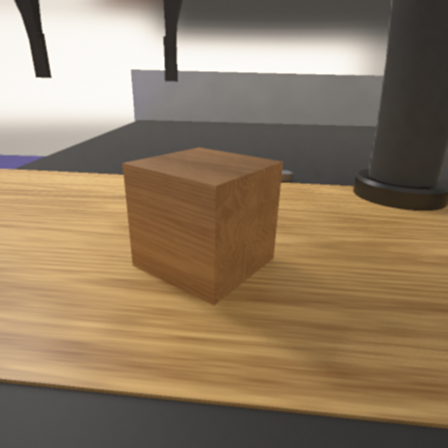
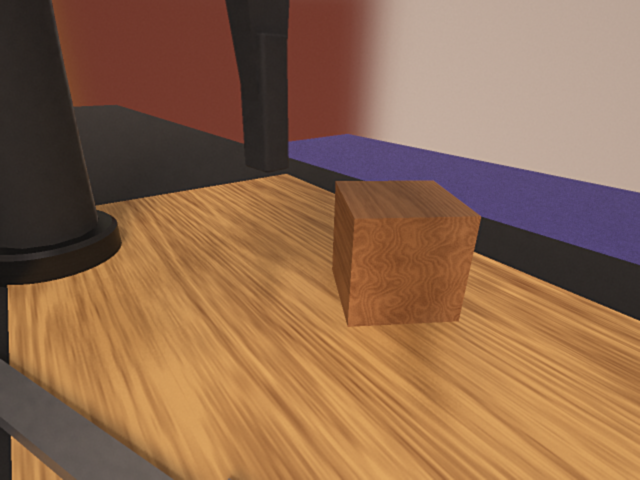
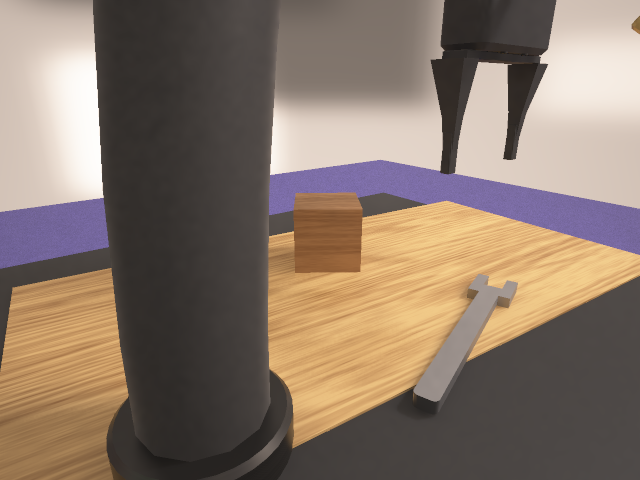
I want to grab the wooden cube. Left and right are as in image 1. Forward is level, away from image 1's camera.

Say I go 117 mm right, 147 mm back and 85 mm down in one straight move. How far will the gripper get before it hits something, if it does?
About 140 mm
